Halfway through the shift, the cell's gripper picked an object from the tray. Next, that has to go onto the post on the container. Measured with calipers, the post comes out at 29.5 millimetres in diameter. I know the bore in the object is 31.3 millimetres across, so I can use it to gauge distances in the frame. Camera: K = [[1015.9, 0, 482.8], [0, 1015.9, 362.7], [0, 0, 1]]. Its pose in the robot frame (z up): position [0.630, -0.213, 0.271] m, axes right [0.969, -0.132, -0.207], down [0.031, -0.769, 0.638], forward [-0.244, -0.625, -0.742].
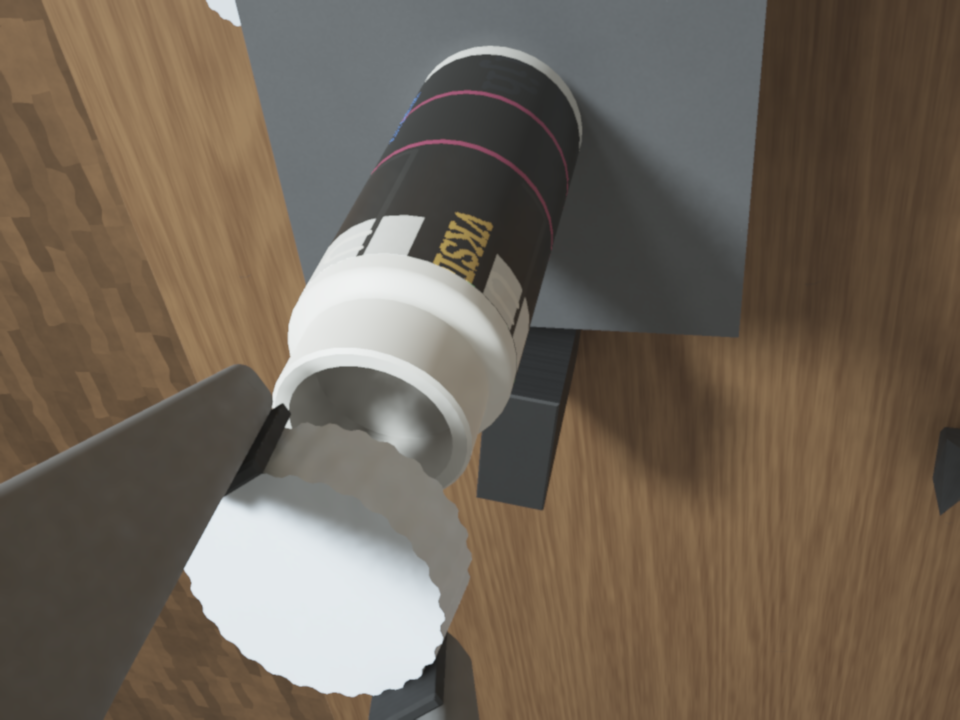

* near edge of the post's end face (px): (396, 364)

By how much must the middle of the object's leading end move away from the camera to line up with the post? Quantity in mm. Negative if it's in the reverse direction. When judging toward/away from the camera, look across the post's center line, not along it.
-6.0

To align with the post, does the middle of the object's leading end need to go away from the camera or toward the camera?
toward
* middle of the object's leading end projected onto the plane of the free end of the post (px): (374, 462)

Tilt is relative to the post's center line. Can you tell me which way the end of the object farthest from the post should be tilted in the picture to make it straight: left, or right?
Right

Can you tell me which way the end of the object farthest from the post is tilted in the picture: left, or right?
Left
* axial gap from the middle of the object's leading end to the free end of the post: 13.8 mm

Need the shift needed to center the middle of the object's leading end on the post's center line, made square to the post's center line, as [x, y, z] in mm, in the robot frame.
[0.6, 6.4, 0.0]

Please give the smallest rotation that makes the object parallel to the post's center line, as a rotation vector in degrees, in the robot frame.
[11, 3, 0]
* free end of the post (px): (370, 431)

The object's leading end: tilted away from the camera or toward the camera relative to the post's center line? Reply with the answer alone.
away

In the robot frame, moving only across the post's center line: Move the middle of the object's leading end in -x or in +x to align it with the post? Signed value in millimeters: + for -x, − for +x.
-0.6
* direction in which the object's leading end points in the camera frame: [0.28, -0.47, 0.83]
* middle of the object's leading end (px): (345, 535)

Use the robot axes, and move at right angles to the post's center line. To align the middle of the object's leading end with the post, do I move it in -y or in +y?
+y
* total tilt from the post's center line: 12 deg
